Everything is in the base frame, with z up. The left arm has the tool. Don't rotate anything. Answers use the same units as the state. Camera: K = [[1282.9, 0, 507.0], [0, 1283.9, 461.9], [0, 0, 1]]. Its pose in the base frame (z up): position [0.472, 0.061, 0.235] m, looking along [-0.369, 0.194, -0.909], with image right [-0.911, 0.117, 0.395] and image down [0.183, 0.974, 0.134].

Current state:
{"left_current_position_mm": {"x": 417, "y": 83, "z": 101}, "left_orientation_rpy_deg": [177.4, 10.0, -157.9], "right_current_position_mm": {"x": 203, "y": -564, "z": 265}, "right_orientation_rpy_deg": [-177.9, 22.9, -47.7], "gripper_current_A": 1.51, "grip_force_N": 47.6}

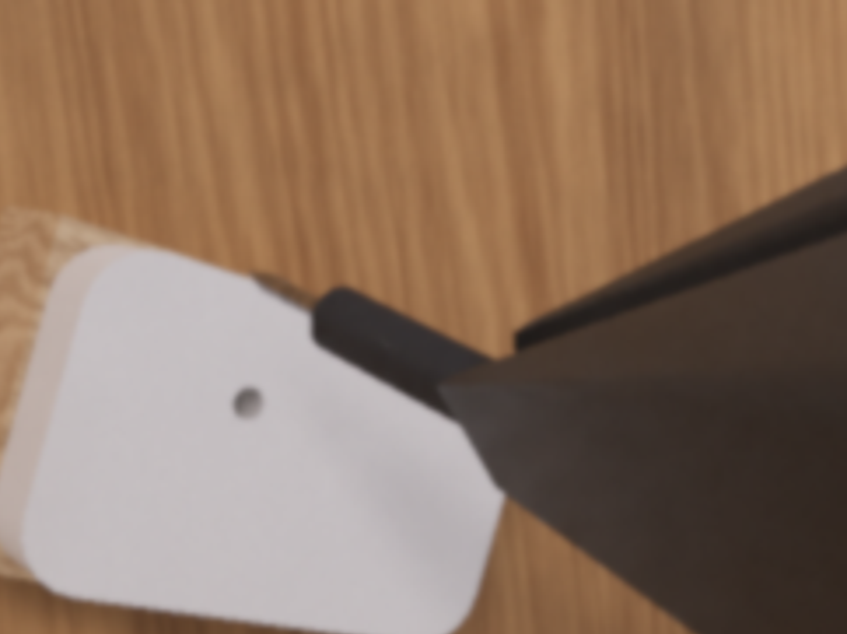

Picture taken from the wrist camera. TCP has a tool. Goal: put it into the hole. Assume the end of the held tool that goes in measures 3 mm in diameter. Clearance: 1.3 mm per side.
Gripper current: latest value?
1.51 A
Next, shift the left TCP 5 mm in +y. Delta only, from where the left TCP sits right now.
{"x": 0, "y": 5, "z": 0}
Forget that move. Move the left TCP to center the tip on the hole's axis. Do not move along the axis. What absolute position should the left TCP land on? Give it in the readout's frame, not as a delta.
{"x": 409, "y": 107, "z": 96}
